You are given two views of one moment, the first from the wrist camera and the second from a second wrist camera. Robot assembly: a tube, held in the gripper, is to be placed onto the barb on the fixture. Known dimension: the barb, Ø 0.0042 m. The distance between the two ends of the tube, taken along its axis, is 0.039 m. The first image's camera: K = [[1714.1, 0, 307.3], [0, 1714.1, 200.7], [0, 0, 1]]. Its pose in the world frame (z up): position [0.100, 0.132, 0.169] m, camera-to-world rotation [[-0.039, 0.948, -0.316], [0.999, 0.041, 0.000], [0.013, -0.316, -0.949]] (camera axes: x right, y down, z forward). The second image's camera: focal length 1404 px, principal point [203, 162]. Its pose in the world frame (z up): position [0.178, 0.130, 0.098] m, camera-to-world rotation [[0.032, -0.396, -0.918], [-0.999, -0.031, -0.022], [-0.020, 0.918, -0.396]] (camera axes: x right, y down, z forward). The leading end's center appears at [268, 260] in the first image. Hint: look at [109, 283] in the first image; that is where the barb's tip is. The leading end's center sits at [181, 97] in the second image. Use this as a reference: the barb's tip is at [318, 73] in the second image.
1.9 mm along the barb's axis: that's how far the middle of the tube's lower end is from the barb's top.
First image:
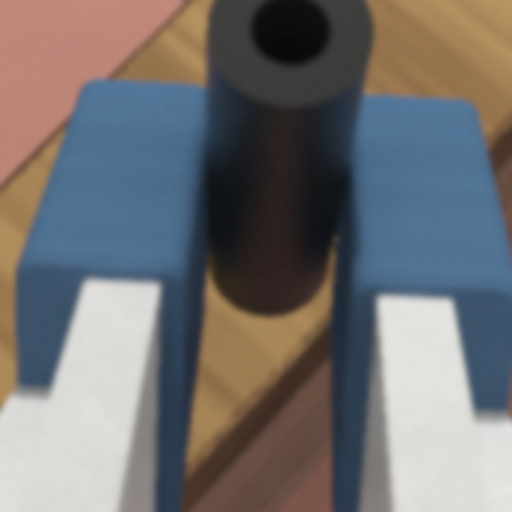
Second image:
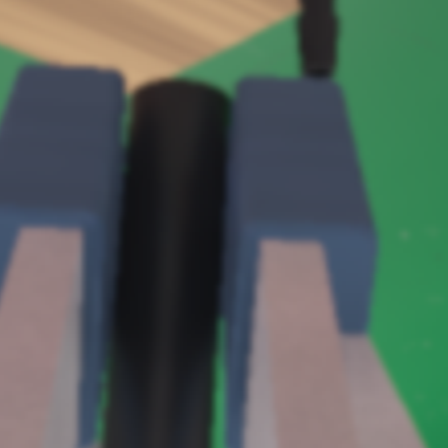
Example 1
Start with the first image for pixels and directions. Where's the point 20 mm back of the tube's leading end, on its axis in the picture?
[277, 160]
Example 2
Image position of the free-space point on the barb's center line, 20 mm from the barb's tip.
[81, 203]
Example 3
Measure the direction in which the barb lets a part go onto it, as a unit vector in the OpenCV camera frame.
[-0.01, 0.32, 0.95]
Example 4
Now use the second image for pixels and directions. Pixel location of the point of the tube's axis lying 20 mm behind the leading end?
[166, 310]
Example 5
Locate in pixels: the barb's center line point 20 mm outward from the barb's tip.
[321, 283]
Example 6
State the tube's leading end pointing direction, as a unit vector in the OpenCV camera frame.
[0.06, -0.94, 0.35]
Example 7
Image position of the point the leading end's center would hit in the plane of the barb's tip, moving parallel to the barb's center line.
[182, 78]
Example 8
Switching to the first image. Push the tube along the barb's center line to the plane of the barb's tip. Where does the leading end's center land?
[268, 267]
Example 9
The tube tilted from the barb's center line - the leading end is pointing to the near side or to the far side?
near side
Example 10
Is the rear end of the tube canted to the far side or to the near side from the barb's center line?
far side
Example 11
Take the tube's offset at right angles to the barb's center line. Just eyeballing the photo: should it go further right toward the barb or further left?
It should go further left.
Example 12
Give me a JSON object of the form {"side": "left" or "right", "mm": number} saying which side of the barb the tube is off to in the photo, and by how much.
{"side": "right", "mm": 12}
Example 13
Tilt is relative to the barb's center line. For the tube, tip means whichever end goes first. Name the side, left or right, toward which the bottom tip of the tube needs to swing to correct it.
right
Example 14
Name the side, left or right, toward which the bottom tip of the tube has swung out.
left
